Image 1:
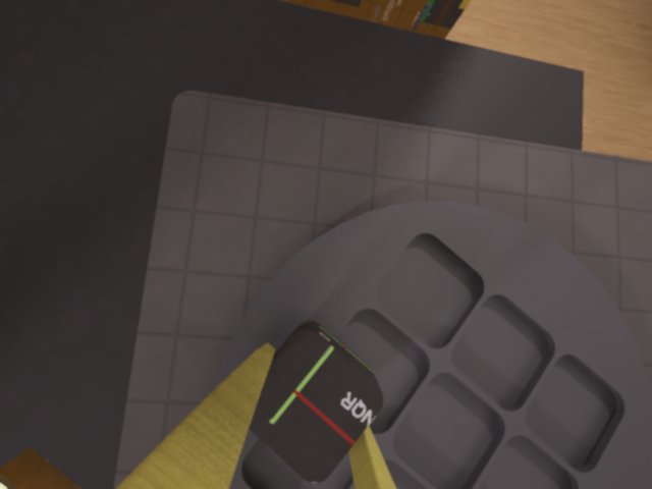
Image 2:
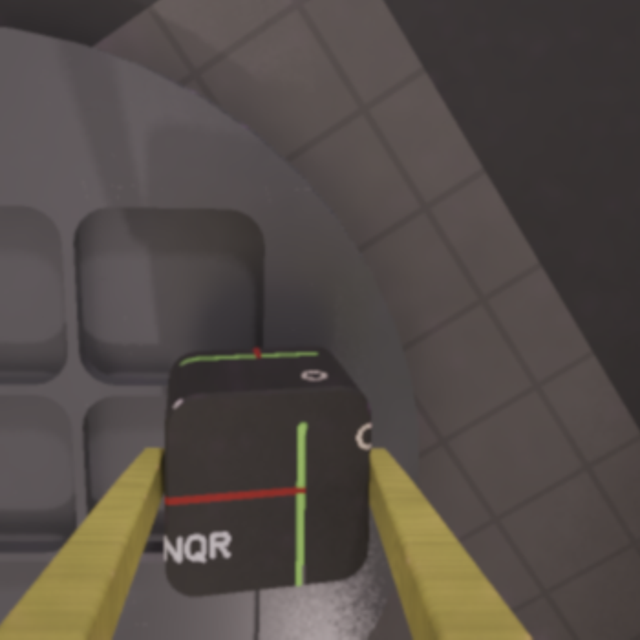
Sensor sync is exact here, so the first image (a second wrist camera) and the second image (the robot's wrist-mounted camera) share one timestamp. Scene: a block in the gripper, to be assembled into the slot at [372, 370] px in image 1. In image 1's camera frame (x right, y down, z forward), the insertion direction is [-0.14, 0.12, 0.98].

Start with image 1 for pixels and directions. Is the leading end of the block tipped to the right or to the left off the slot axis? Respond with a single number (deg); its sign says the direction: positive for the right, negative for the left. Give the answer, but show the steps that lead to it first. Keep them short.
Leading end at (314, 381)
30 mm back along its center line: (309, 400)
If it were straight, that would be at (321, 400)
The difference has a component of 11.9 px to the left
At about 2.14 px/mm, that's 11.9 / 2.14 = 5.6 mm
Its back end leans asin(5.6 / 30) = 11° that way, so its leading end points to the right
Final answer: 11
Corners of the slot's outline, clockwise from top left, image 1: (365, 300), (437, 361), (380, 442), (304, 379)
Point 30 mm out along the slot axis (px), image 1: (389, 385)
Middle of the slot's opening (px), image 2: (173, 476)
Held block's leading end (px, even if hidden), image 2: (255, 430)
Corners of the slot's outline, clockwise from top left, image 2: (80, 395), (262, 396), (260, 553), (88, 553)
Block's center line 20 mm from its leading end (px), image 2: (263, 463)
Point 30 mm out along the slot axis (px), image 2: (156, 544)
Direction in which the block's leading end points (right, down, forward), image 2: [-0.16, -0.07, 0.98]
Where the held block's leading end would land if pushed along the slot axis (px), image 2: (256, 409)
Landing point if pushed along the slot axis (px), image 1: (312, 375)

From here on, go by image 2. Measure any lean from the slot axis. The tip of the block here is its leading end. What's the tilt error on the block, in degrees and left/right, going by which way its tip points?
7° left

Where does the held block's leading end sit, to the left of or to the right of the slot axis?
Right

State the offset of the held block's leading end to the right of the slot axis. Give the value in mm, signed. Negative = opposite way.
23.5
